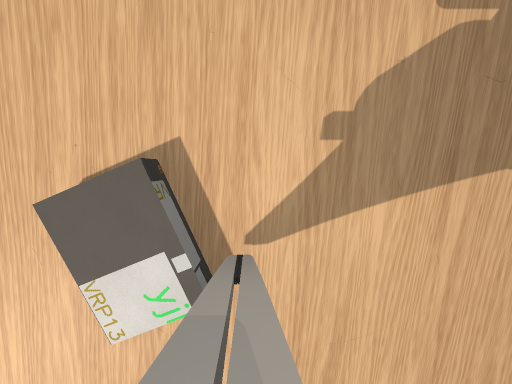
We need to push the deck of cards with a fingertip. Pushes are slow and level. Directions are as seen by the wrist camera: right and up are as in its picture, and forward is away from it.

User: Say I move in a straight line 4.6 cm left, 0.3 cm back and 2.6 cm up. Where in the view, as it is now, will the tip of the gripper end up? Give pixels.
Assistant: (152, 211)

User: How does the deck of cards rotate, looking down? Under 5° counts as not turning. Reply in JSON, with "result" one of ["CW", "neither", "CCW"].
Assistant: {"result": "CCW"}

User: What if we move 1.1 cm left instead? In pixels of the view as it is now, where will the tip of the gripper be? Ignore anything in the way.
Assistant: (220, 257)
